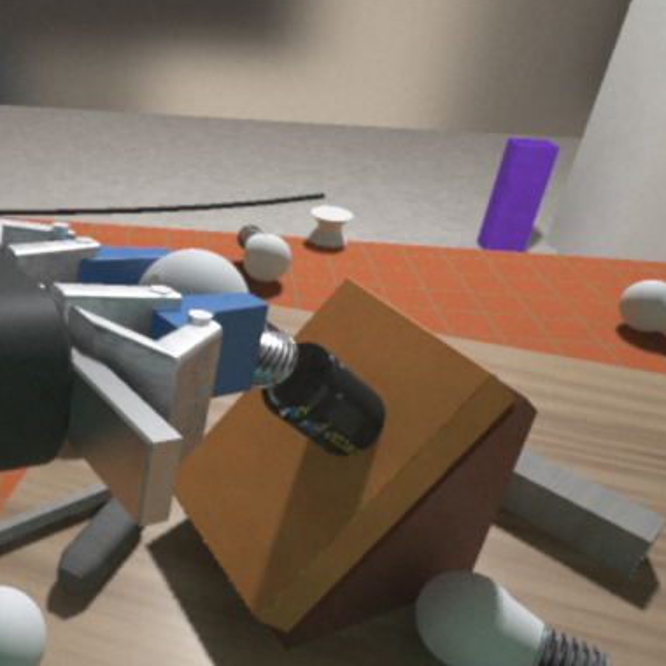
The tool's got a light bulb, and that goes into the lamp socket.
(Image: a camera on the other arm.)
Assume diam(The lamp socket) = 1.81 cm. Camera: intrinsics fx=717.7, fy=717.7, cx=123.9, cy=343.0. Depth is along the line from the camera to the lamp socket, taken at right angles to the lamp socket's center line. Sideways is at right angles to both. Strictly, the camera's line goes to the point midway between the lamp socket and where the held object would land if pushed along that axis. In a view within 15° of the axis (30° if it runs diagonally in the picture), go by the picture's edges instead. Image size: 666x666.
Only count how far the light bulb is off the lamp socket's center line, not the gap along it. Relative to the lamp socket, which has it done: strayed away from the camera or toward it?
away
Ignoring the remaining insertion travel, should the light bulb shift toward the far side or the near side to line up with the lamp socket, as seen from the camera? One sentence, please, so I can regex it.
It should shift toward the near side.
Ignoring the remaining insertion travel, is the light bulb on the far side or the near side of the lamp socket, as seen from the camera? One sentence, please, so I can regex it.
It is on the far side.
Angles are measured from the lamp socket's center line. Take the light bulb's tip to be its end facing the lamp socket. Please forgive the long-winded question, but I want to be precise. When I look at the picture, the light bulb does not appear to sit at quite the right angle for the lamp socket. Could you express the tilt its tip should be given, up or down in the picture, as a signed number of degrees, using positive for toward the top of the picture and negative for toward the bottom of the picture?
-3°
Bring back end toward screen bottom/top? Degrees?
Toward screen top, 3°
